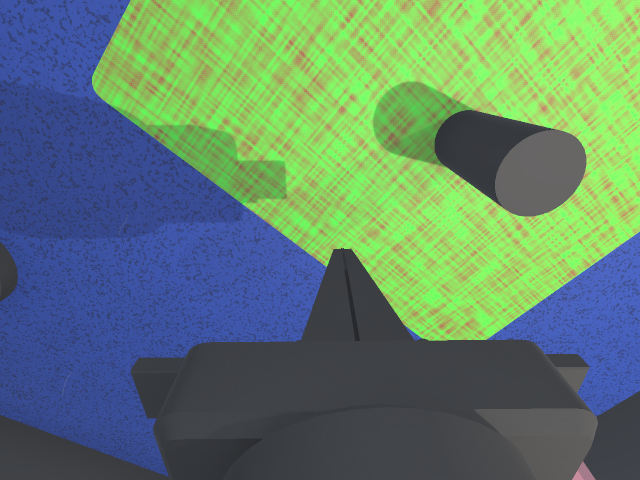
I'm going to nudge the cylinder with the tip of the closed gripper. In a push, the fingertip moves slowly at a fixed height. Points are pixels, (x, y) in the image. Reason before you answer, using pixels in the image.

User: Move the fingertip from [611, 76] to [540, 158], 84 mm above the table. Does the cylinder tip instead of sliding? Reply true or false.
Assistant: Center of mass: [493, 154]
The push is 84 mm up, and the edge of the base is 21 mm past the center of mass.
Tipping takes table friction over about 0.2, and most tables have more.
Answer: true
